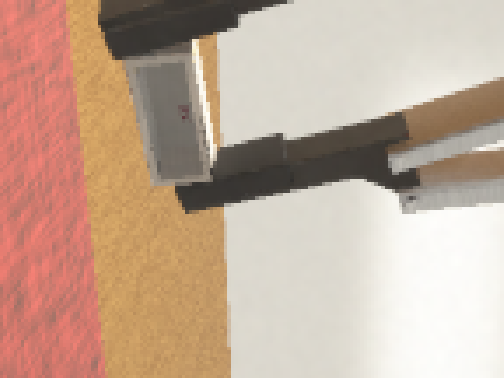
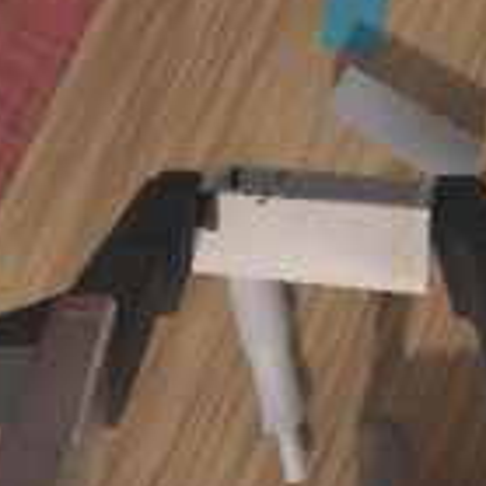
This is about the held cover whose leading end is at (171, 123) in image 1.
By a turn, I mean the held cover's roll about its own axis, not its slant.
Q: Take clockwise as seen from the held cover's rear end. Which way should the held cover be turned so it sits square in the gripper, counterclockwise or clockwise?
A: Clockwise
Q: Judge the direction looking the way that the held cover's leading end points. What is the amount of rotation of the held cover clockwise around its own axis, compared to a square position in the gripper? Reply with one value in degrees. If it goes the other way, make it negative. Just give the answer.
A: -10
